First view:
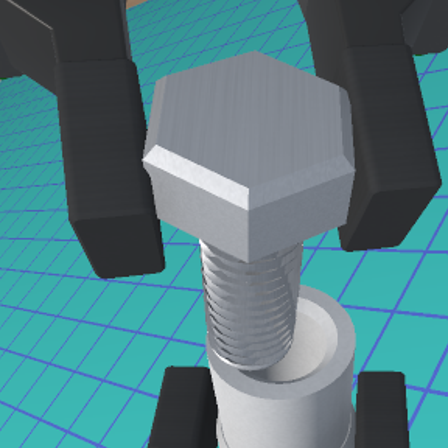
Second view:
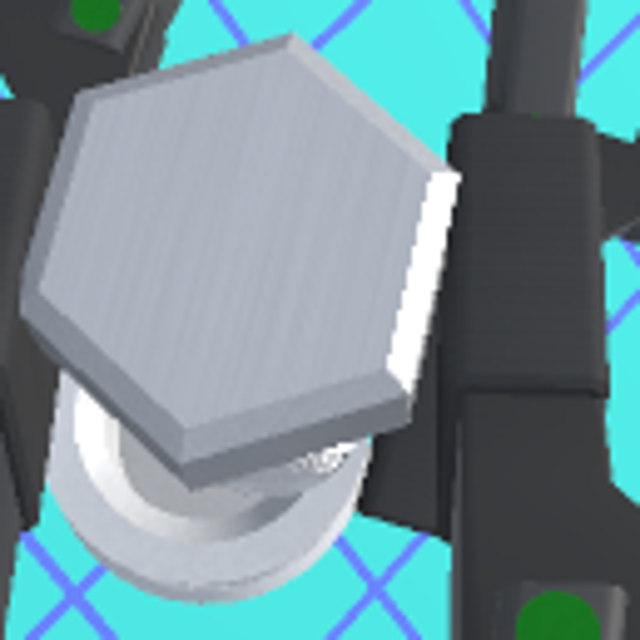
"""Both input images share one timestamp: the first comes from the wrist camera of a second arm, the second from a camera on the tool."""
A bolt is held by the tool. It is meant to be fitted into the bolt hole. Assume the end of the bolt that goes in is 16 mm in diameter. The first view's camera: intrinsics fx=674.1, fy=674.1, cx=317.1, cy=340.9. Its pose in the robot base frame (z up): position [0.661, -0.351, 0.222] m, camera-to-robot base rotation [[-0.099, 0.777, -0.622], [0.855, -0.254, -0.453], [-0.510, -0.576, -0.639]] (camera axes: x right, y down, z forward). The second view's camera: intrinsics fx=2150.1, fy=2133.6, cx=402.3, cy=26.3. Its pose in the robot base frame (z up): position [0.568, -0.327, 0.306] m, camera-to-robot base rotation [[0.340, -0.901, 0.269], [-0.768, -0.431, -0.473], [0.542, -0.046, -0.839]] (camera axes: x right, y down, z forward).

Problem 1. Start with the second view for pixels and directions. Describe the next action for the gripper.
Swing the bolt's tail end 3 deg right and 7 deg down in the image, pivoting on its leading end. Move the bolt 0.0056 m left. Then guide it straight in.
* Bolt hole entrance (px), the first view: (280, 337)
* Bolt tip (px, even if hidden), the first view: (251, 335)
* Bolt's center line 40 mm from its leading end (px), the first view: (251, 173)
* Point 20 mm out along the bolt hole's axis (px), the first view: (275, 261)
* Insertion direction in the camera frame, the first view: [0.00, 0.62, 0.78]
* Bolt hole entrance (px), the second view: (204, 412)
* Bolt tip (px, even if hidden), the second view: (271, 405)
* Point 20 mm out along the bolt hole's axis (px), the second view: (199, 389)
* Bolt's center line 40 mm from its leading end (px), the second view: (245, 274)
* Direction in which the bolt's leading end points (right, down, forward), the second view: [-0.01, 0.38, 0.92]
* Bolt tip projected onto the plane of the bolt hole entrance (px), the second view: (271, 408)
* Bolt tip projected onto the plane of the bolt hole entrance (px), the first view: (252, 344)
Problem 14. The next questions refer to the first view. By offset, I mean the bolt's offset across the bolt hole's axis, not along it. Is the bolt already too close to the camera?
Yes
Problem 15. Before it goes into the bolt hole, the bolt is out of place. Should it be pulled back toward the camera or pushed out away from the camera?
Pushed out
